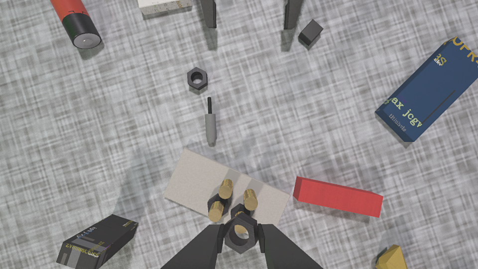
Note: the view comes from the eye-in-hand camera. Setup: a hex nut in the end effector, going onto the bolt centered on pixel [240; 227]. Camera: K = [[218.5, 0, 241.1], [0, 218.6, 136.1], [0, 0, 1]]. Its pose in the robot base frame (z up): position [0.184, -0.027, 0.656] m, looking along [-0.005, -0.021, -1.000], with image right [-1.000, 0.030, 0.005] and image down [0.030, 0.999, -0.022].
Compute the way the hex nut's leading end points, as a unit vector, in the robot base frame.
[-0.29, 0.02, -0.96]

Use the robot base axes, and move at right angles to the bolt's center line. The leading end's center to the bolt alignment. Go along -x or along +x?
+x

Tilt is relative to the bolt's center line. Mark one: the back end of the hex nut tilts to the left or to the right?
left

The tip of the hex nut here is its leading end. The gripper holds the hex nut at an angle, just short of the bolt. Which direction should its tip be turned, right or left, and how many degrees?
Left, 17 degrees

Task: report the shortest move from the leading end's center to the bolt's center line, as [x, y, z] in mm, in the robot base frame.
[2.0, 16.9, 0.0]

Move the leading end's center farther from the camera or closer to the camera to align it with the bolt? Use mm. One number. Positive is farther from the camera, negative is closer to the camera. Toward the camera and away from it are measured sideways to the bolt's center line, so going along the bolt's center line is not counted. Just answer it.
16.9

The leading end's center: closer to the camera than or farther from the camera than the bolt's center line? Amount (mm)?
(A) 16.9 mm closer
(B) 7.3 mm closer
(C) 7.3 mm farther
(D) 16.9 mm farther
A

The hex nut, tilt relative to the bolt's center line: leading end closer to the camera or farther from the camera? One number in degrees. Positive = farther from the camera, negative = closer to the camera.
1

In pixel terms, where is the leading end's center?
(243, 229)

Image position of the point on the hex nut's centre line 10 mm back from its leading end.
(238, 235)

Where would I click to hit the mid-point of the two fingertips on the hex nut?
(240, 229)

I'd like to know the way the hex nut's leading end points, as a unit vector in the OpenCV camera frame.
[0.29, 0.03, 0.96]

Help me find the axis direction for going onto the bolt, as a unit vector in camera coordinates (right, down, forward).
[0.00, 0.02, 1.00]

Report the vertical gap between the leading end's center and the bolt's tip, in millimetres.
47.0 mm

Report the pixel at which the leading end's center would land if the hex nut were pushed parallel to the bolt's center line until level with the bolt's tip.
(242, 207)
